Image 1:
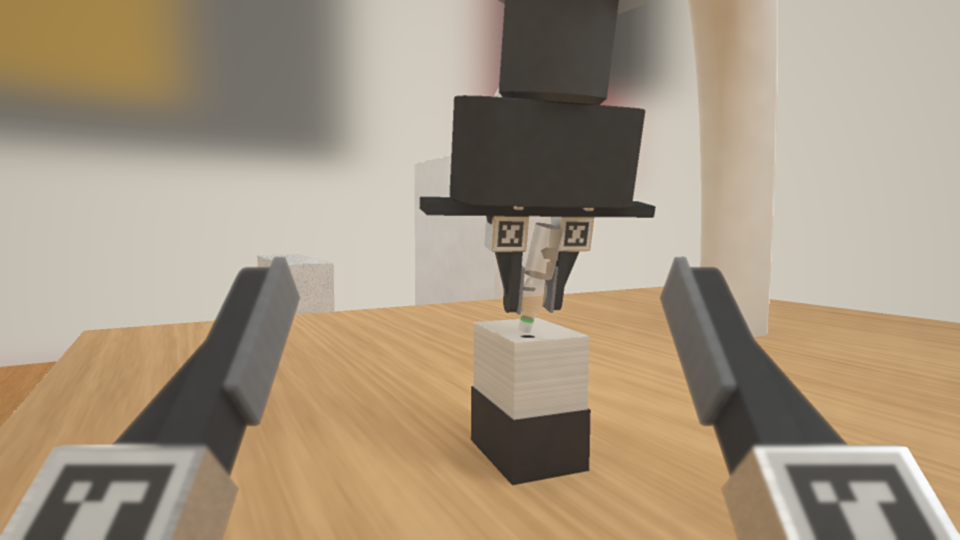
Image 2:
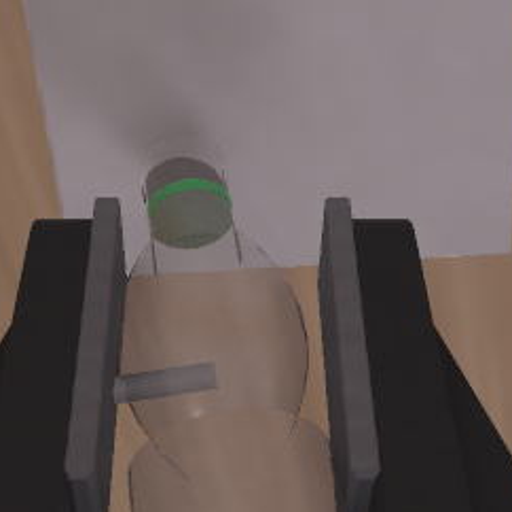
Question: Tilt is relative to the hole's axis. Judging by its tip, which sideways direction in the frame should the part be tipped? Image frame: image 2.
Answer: Right

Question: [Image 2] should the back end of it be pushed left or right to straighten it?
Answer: left

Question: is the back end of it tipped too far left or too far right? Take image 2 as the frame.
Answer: right

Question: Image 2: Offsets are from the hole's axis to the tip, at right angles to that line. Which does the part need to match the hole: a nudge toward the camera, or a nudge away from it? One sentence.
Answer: It needs a nudge away from the camera.

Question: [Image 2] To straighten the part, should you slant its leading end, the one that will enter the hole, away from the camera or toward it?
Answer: away

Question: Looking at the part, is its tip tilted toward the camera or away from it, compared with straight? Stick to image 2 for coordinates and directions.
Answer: toward

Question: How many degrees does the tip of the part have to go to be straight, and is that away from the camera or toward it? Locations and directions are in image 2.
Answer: 13°, away from the camera
